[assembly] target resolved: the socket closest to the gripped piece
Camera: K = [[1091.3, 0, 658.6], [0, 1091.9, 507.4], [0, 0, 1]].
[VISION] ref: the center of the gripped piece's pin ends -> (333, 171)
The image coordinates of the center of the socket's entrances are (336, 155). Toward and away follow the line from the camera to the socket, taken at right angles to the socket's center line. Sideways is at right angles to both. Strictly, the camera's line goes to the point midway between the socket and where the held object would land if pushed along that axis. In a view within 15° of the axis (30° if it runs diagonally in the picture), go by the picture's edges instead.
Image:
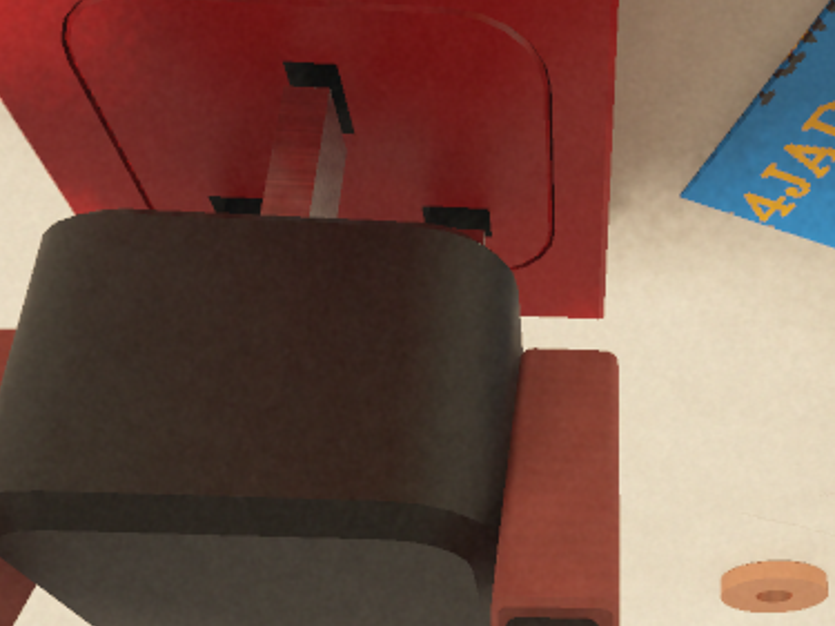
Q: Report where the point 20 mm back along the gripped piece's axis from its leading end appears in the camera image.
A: (307, 345)

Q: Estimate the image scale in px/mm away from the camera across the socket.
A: 6.7

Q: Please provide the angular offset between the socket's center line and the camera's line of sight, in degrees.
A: 50

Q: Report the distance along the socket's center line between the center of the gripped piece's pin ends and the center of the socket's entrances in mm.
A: 2.0 mm

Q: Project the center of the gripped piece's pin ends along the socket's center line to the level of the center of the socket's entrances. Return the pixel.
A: (336, 154)

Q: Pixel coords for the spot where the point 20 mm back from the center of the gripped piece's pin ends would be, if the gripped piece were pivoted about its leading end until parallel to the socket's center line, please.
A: (307, 345)

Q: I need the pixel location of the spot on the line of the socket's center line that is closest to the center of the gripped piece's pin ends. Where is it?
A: (333, 171)

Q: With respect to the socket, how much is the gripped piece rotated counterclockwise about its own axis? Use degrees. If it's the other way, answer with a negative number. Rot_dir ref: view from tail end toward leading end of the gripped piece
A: 0

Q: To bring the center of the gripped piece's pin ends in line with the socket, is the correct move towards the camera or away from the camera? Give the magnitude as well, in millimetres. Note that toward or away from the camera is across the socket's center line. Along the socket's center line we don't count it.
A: 0.1 mm away
